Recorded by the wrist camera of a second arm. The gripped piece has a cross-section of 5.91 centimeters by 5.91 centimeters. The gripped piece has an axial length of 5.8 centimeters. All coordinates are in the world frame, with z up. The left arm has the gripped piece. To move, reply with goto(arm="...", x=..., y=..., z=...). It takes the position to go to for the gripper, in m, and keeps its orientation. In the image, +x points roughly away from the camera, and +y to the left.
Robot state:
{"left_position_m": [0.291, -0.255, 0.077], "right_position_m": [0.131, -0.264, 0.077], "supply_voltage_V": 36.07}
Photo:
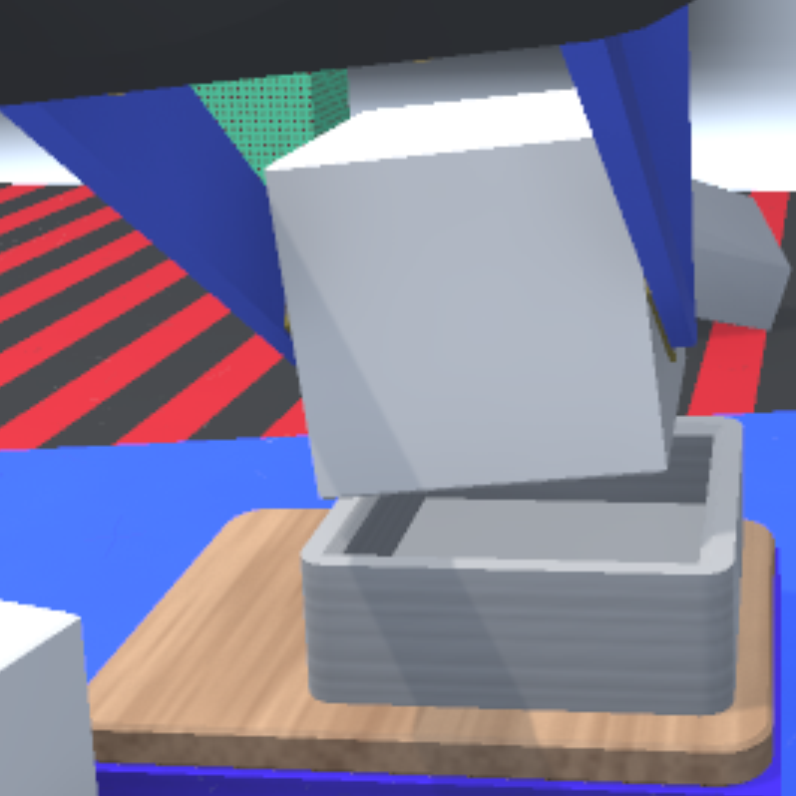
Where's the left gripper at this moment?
[0.291, -0.255, 0.077]
